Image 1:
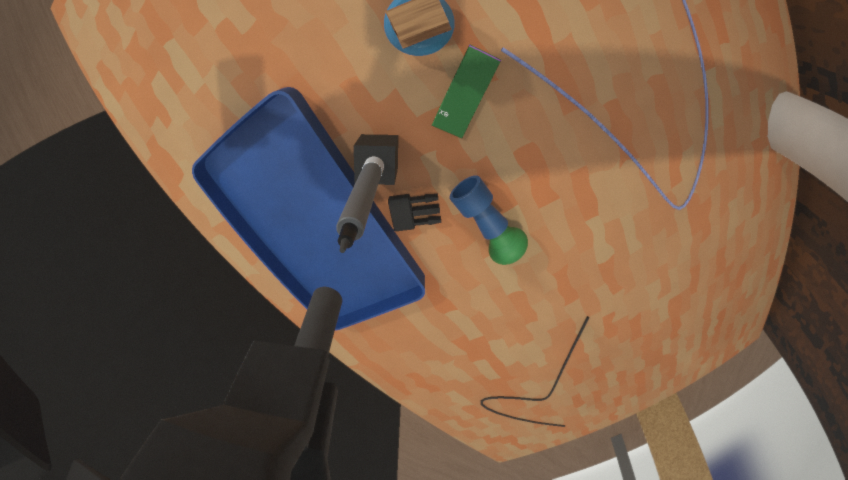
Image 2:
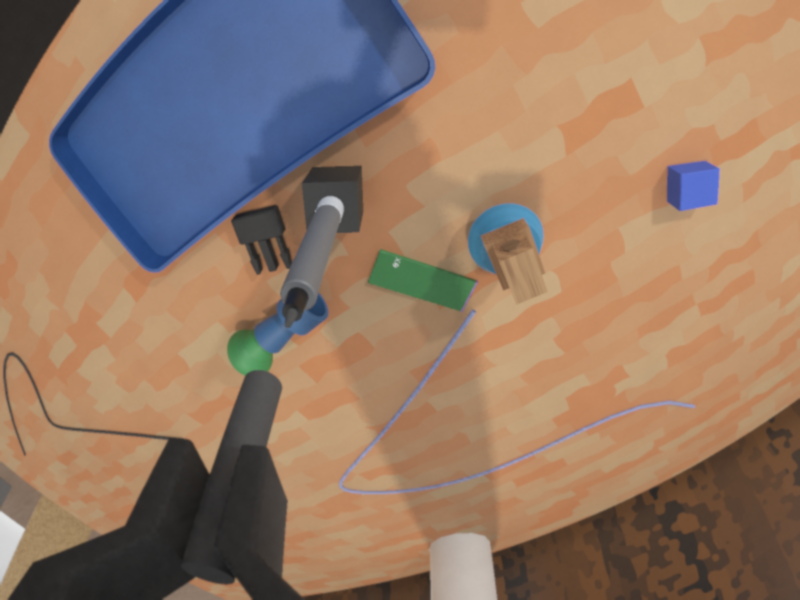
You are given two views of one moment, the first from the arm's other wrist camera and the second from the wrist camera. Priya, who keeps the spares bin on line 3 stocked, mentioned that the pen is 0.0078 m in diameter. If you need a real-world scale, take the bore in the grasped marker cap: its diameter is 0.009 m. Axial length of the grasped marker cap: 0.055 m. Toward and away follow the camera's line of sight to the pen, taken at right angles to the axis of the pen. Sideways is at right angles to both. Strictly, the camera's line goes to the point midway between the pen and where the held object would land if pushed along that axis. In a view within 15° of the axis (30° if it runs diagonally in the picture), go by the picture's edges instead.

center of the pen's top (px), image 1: x=342, y=250
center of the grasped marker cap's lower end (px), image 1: x=327, y=297
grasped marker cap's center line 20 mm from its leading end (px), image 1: x=314, y=341
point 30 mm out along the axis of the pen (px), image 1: x=325, y=301
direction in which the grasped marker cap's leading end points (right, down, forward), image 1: [0.00, -0.55, 0.84]
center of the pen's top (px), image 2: x=287, y=325
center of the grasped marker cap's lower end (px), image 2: x=263, y=383
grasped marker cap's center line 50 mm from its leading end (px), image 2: x=212, y=554
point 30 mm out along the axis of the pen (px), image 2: x=265, y=392
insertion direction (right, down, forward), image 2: [0.00, -0.55, 0.84]
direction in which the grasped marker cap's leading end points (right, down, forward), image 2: [0.00, -0.55, 0.84]
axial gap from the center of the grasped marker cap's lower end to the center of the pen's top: 27 mm
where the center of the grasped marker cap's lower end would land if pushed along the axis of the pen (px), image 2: x=283, y=325
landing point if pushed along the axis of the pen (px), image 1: x=342, y=253
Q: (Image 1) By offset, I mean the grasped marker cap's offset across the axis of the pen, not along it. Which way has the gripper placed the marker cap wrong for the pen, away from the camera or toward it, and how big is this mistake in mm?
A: Away from the camera, 1 mm.
